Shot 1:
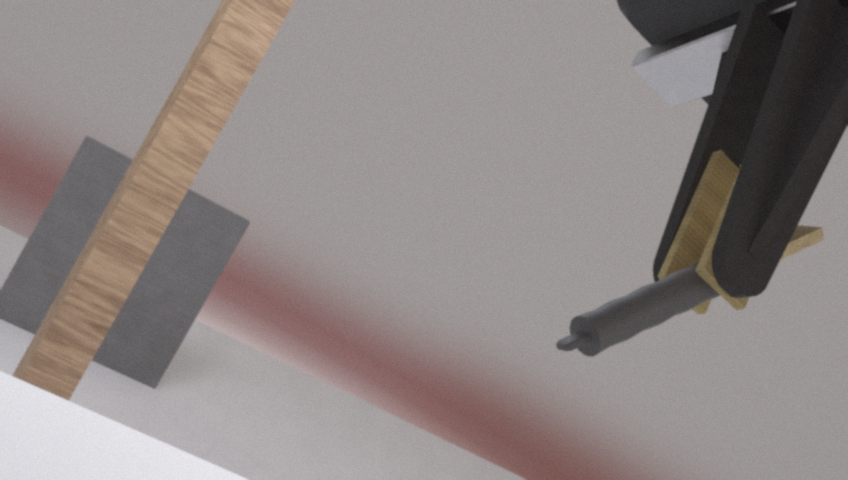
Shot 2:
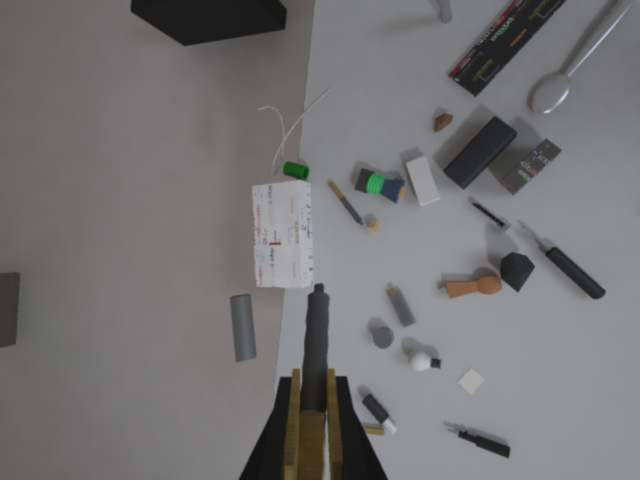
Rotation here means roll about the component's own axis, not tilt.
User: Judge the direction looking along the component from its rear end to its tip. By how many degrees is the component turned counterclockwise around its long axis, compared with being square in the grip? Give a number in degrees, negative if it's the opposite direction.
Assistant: 12

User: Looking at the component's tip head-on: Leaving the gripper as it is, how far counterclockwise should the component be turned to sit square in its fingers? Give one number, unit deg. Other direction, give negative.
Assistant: 12

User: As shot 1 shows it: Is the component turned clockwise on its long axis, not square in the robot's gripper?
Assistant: yes
